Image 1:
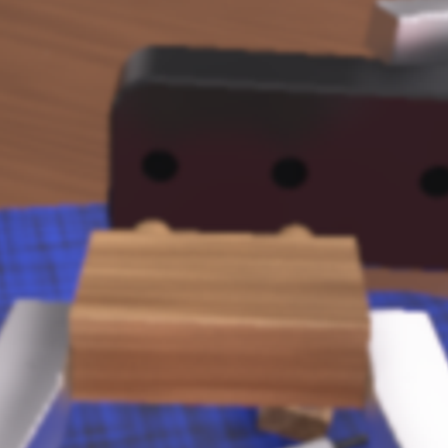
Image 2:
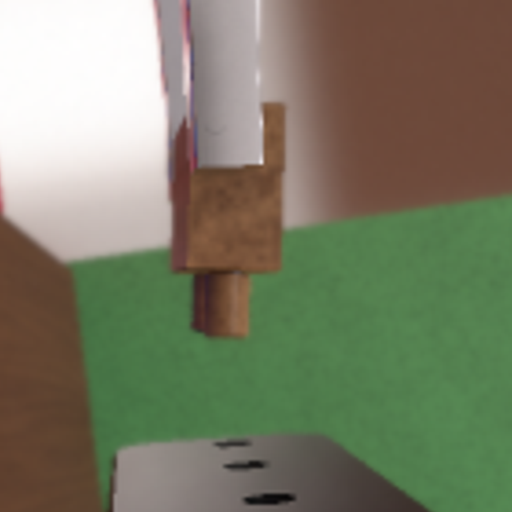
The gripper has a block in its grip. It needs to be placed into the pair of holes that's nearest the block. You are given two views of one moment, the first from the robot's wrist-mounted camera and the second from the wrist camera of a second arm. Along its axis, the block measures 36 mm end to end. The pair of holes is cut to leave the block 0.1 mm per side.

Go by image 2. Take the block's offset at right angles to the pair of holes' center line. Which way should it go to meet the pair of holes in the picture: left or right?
Right
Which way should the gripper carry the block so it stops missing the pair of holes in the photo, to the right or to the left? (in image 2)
It should carry it to the right.
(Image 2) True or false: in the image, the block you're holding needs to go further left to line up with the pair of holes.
False
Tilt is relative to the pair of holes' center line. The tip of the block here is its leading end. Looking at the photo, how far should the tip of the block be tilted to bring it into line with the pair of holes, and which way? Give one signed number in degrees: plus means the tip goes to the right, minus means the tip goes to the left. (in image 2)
5°
